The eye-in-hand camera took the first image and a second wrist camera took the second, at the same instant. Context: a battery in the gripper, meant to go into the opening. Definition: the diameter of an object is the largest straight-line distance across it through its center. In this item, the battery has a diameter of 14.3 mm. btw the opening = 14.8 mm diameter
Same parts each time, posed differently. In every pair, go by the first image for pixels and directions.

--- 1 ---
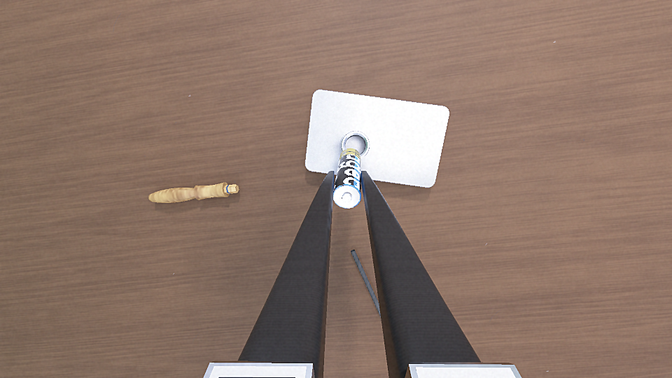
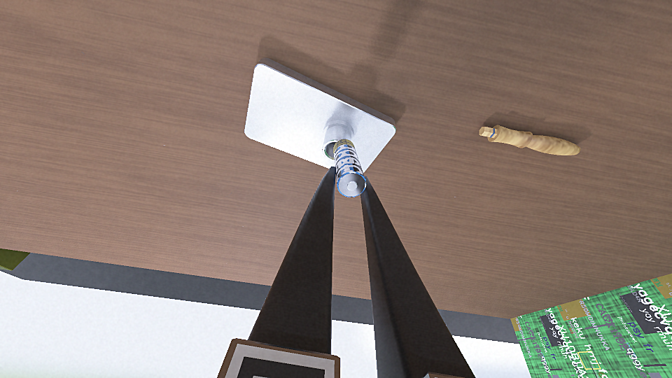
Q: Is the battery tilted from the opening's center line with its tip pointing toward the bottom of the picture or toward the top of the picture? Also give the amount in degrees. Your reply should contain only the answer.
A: 21 degrees up

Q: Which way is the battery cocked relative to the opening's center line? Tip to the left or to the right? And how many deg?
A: 2 degrees right
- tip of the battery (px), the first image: (350, 157)
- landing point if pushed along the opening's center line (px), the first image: (350, 157)

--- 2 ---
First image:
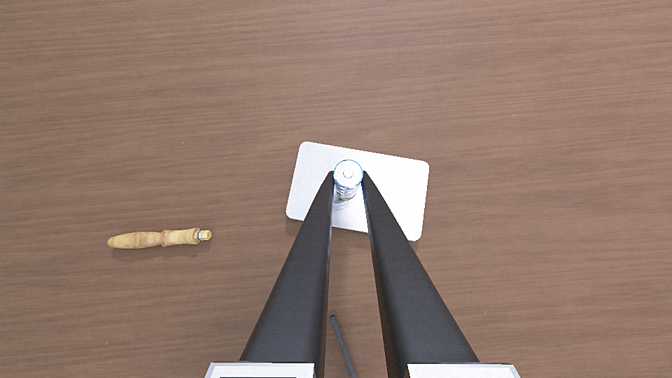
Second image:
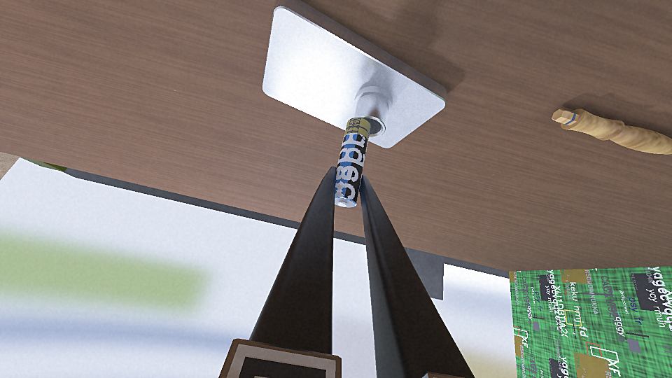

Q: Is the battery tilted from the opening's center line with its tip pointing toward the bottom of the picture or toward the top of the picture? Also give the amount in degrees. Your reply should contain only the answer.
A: 0 degrees

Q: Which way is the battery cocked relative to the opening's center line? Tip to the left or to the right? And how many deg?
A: 0 degrees
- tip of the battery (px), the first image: (346, 189)
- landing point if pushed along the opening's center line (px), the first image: (346, 189)

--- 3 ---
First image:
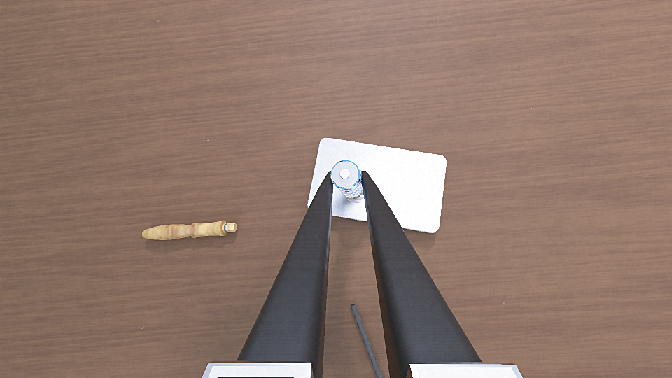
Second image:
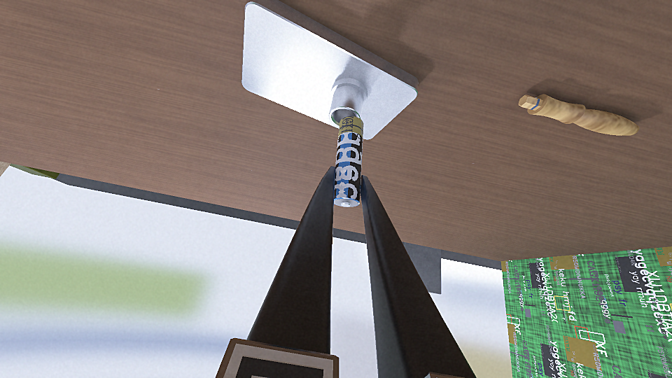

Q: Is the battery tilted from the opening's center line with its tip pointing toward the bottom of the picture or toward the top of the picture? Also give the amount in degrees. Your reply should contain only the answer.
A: 1 degree up

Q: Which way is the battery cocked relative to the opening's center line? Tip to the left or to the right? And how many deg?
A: 5 degrees right
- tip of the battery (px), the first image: (352, 189)
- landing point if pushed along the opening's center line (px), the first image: (352, 190)

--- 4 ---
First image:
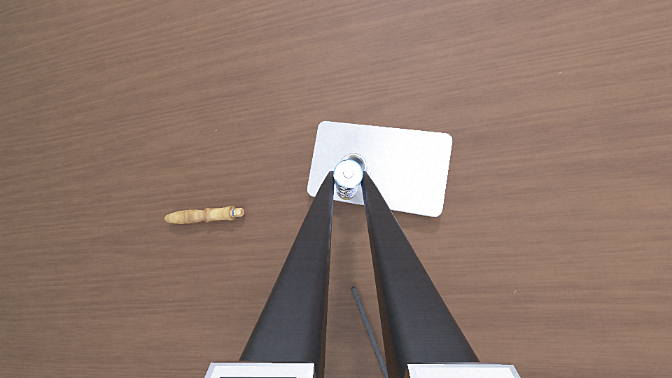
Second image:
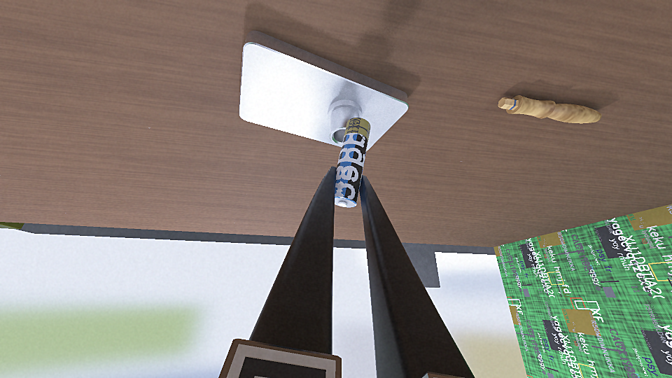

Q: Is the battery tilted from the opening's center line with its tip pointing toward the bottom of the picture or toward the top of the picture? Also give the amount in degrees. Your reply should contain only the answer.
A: 4 degrees down

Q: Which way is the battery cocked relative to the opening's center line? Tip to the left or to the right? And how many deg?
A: 10 degrees left
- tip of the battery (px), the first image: (346, 189)
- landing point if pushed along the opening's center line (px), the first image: (346, 190)
